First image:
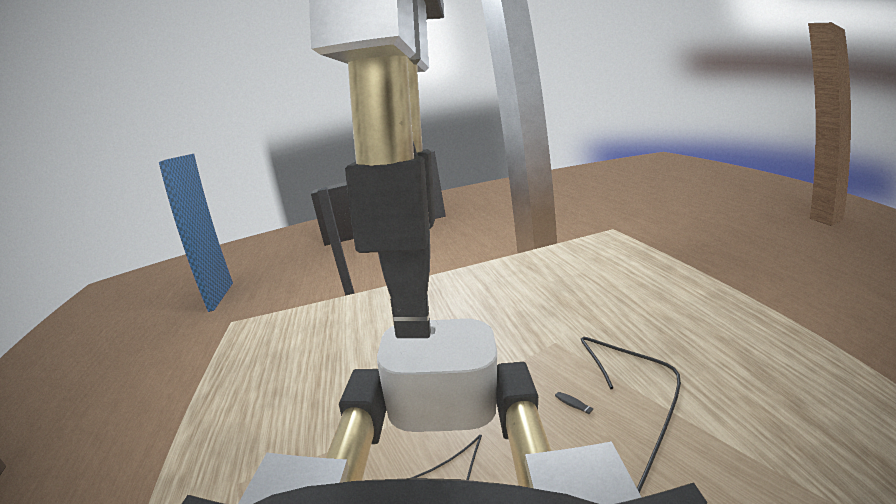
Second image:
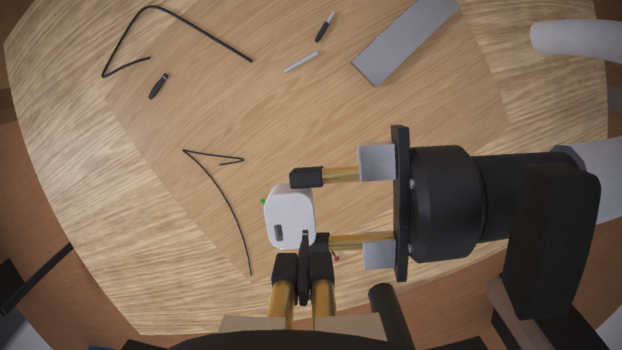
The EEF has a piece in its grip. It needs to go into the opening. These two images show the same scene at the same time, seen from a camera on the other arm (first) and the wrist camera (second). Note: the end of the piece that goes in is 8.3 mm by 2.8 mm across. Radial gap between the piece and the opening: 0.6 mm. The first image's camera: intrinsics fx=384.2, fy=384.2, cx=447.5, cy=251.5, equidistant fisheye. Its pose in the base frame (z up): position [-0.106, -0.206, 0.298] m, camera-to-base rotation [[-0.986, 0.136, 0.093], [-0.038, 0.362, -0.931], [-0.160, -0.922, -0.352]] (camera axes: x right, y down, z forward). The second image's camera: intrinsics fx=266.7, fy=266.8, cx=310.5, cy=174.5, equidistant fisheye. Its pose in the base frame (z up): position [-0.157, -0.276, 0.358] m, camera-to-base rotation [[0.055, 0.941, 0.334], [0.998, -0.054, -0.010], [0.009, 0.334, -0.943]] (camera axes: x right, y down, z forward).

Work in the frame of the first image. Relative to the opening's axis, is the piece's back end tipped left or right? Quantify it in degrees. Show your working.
Leading end at [413, 335]
20 mm back along its center line: [404, 257]
If it were straight, that would be at [404, 257]
The difference has a component of 0.0 px right
At about 4.64 px/mm, that's 0.0 / 4.64 = 0.0 mm
Its back end leans asin(0.0 / 20) = 0° that way
Final answer: 0 degrees
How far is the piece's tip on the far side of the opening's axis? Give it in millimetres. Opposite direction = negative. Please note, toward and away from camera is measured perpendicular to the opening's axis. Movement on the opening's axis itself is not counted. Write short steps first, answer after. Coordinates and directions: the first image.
The first image: leading end at [413, 335], opening at [418, 330]
The second image: leading end at [305, 237], opening at [278, 233]
Let g be the gap along the axis, d the offset away from the first image's camera, and s the offset to the right in the first image
s ≈ -1.4 mm
In the first image it looks -0.9 mm out along the axis: 0.85 g + 0.53 d = -0.9
In the second image it looks 13.0 mm across the axis (right is positive): -0.88 d - 0.48 s = 13.0
Solving: g = 7.7 mm, d = -14.0 mm
Final answer: -14.0
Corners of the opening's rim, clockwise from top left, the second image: [273, 225], [281, 224], [284, 240], [276, 241]
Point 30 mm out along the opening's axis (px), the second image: [270, 264]
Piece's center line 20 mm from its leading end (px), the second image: [304, 258]
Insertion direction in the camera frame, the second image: [0.00, -0.23, 0.97]
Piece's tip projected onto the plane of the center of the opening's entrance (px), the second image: [306, 230]
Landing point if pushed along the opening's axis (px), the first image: [416, 361]
